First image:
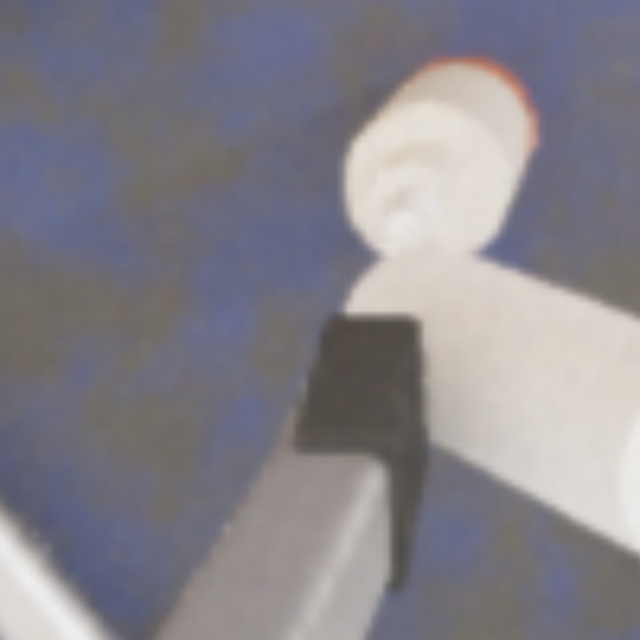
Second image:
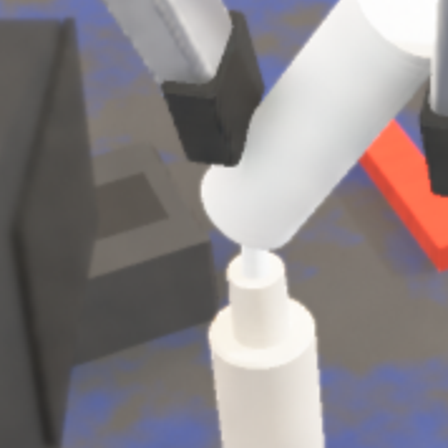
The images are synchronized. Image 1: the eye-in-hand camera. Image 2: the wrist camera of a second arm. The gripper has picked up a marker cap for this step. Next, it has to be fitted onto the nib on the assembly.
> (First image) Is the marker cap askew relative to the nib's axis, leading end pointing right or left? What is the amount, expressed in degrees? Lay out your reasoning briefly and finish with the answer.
Leading end at [418, 330]
30 mm back along its center line: [616, 421]
If it were straight, that would be at [367, 438]
The difference has a component of 243.0 px right
At about 14.39 px/mm, that's 243.0 / 14.39 = 16.9 mm
Its rear end leans asin(16.9 / 30) = 34° that way, so its leading end points left
Answer: Left, 34 degrees
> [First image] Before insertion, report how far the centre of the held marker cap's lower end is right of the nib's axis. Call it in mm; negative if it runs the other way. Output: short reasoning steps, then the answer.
Leading end at [418, 330], nib at [401, 225]
Gap along the axis ≈ 9.8 mm
Pushed straight on, it lands at [431, 302]
Its miss has a component of 29.0 px right
Scale that way ≈ 11.55 px/mm
Offset = 29.0 / 11.55 = 2.5 mm
Answer: 2.5
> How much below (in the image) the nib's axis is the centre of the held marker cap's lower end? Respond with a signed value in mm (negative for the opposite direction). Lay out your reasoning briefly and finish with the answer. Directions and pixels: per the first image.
Leading end at [418, 330], nib at [401, 225]
Gap along the axis ≈ 9.8 mm
Pushed straight on, it lands at [431, 302]
Its miss has a component of 76.8 px down in the image
Scale that way ≈ 11.38 px/mm
Offset = 76.8 / 11.38 = 6.7 mm
Answer: 6.7
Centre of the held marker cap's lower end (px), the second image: [247, 206]
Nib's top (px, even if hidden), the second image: [251, 229]
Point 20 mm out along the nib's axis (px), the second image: [240, 114]
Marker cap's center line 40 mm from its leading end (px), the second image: [400, 19]
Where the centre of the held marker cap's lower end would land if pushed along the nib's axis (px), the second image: [253, 262]
